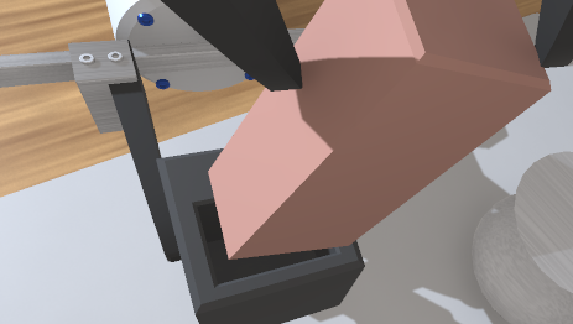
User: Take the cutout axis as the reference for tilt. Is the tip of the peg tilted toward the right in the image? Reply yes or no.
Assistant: no

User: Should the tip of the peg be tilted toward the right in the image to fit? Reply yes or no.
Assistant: yes

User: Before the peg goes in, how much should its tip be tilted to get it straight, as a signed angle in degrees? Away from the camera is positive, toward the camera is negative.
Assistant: +7°

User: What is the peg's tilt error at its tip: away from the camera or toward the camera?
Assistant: The tip is off by 7° toward the camera.

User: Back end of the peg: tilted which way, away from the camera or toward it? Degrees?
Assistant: Away from the camera, 7°

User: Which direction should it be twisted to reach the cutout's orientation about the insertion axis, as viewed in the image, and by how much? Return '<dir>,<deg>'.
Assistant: counterclockwise,2

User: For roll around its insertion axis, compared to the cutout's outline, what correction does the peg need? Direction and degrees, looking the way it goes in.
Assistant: Counterclockwise 2°

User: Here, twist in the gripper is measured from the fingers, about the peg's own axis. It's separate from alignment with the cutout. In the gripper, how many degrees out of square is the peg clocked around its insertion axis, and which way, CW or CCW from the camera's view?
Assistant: 17° CCW

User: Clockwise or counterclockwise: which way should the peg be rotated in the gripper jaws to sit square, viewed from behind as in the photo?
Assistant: Clockwise

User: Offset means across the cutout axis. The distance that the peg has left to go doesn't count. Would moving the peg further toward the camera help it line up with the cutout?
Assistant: No

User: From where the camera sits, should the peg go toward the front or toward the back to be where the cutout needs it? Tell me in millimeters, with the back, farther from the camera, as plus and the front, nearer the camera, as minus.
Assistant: +2.2 mm

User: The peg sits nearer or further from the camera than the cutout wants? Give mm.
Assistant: Nearer, 2.2 mm.

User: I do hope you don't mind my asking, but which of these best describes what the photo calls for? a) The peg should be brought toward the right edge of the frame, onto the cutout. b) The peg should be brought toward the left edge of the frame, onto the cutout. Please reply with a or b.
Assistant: b
